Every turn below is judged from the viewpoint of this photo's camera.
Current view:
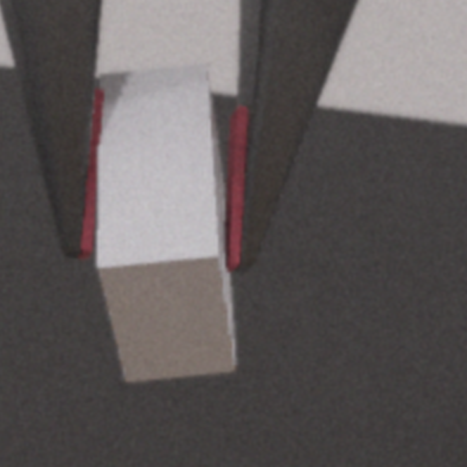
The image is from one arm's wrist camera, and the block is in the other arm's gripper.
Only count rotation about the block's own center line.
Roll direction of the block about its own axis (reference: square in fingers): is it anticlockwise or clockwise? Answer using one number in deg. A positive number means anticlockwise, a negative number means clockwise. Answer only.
17
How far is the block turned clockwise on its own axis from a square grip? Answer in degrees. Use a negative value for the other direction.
-17
